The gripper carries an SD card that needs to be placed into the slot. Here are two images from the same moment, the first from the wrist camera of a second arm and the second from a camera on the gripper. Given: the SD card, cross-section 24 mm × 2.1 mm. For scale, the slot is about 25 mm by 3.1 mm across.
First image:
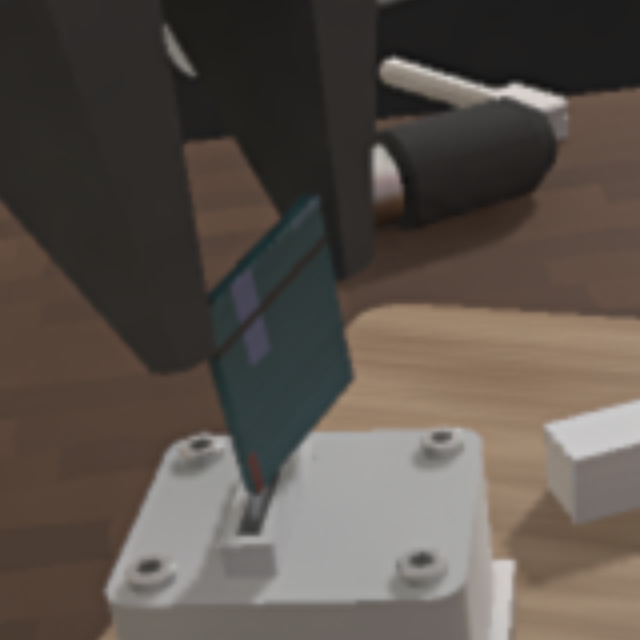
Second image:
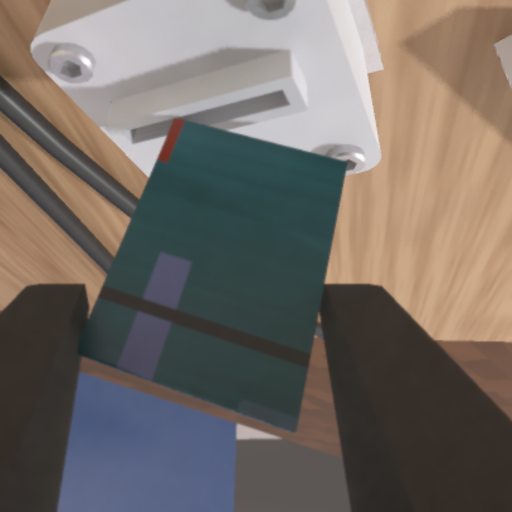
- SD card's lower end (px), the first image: (302, 434)
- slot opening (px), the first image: (265, 481)
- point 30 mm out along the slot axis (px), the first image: (231, 276)
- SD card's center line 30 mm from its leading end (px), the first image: (260, 262)
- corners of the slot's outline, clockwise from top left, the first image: (271, 433), (293, 432), (260, 535), (235, 536)
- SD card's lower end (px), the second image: (258, 141)
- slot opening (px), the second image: (201, 119)
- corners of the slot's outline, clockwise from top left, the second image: (121, 132), (282, 89), (290, 104), (132, 144)
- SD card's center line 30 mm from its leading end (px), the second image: (186, 371)
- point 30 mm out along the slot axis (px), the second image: (174, 341)
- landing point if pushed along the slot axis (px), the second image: (258, 125)
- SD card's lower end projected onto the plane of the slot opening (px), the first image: (305, 452)
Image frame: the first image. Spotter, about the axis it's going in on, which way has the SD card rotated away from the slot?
Clockwise
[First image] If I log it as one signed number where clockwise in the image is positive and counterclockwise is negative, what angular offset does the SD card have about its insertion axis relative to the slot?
26°
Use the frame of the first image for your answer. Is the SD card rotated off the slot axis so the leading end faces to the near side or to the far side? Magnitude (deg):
far side, 14°
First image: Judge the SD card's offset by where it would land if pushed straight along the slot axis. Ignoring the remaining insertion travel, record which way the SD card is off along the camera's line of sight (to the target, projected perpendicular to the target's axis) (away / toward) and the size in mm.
Away, 6 mm
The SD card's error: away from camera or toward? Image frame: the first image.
Away from the camera.
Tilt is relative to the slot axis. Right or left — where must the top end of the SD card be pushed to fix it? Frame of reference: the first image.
It must be pushed to the right.
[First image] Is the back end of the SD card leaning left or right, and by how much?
Left, 4°
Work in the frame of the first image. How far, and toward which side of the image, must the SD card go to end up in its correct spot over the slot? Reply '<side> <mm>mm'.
left 6mm
